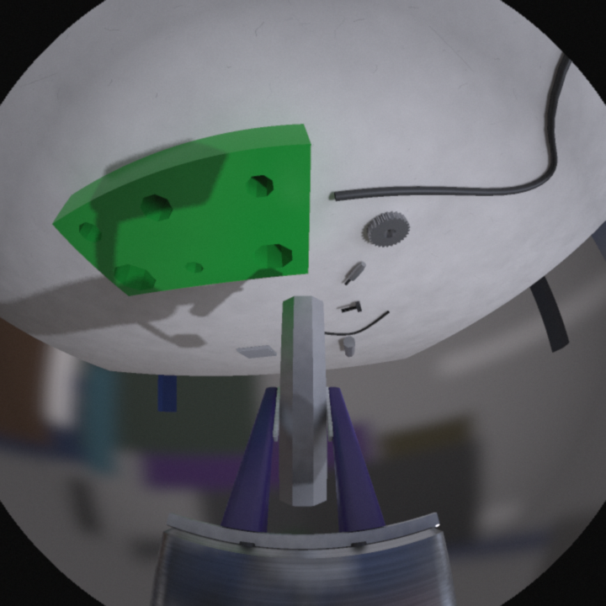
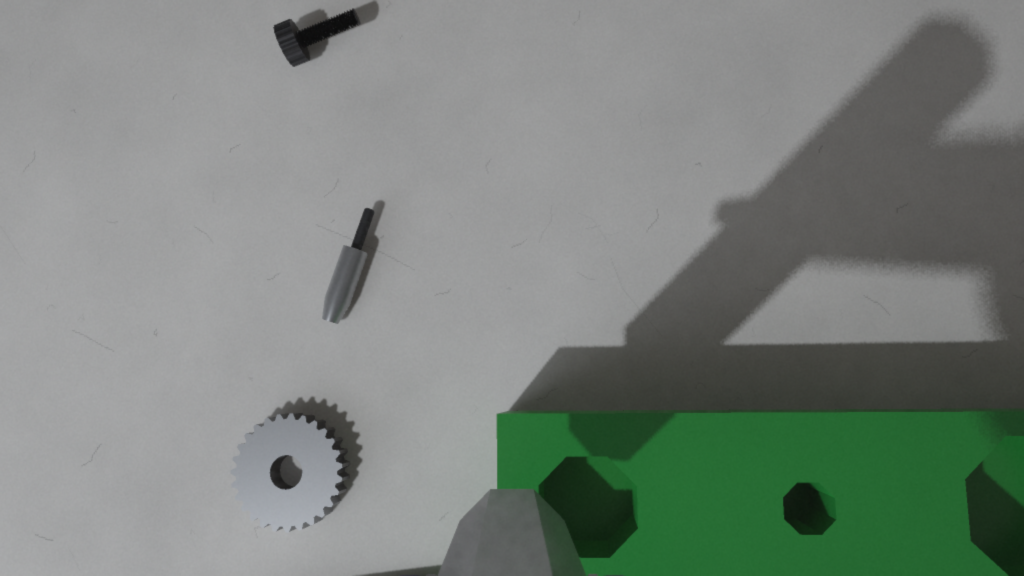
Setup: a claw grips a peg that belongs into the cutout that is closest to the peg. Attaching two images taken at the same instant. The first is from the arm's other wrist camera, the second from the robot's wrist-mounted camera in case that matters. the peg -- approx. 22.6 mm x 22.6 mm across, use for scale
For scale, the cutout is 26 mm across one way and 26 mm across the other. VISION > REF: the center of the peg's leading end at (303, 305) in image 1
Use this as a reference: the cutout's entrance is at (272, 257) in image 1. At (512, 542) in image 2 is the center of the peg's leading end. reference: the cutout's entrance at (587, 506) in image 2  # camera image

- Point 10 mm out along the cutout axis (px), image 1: (273, 269)
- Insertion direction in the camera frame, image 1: [-0.10, -0.90, 0.43]
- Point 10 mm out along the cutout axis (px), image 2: (587, 512)
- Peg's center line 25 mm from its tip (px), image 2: (512, 571)
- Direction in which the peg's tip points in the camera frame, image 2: [0.00, 0.14, 0.99]
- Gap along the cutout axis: 37.8 mm
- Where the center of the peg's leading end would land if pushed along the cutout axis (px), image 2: (526, 513)
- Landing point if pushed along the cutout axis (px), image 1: (297, 253)
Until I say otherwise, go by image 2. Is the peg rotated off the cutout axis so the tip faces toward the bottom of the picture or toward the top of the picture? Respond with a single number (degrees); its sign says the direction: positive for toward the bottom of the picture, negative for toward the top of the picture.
0.0
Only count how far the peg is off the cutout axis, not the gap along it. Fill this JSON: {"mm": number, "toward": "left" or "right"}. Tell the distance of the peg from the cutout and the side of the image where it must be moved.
{"mm": 16.2, "toward": "right"}
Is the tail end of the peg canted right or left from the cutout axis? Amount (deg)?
Right, 6.0 degrees
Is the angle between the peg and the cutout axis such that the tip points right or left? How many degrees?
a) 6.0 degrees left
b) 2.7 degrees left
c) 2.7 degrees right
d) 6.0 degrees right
a
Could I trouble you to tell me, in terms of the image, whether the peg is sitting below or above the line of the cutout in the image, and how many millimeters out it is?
Below, 2.0 mm
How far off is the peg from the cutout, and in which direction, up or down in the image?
2.0 mm down
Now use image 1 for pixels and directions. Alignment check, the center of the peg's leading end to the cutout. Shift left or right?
Left
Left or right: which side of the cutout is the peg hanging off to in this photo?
right
